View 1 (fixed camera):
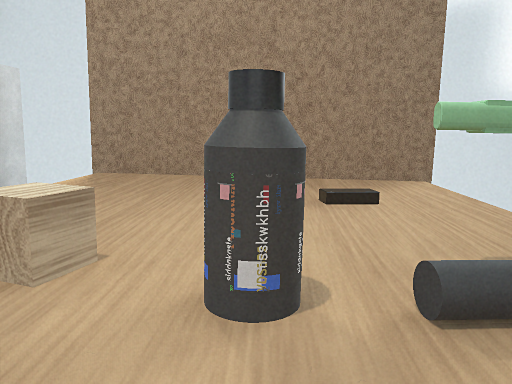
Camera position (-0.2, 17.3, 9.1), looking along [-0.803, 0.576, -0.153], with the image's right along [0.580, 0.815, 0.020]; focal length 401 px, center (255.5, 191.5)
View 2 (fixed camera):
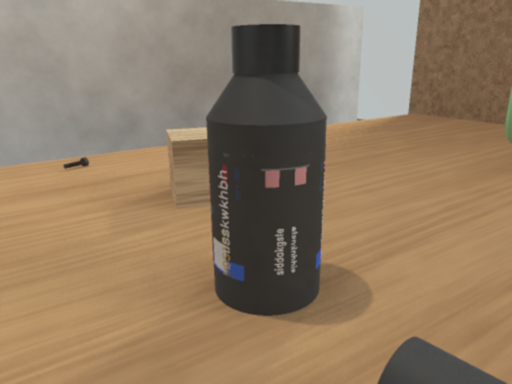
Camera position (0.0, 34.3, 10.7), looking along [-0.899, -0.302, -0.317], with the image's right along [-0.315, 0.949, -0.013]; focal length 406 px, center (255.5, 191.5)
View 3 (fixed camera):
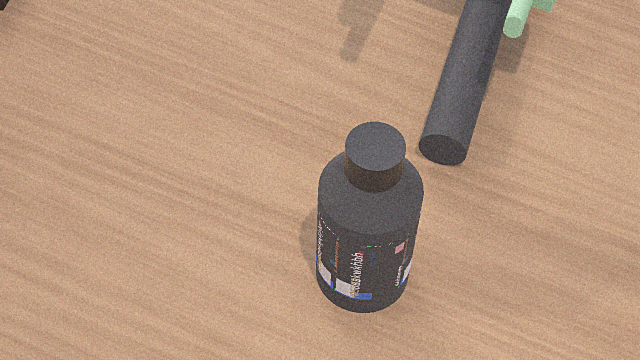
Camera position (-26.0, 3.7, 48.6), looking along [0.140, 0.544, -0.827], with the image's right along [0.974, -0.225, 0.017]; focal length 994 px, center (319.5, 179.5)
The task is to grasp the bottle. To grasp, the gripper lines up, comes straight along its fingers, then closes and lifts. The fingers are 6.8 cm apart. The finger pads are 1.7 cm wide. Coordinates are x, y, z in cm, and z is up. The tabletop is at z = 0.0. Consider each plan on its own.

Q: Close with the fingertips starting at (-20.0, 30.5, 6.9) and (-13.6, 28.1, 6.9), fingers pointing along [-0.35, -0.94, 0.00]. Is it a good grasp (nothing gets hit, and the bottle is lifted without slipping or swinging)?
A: Yes.

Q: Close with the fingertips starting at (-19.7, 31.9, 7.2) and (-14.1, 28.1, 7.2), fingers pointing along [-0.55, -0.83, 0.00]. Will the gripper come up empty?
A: No.

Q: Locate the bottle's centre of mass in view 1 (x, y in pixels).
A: (254, 208)
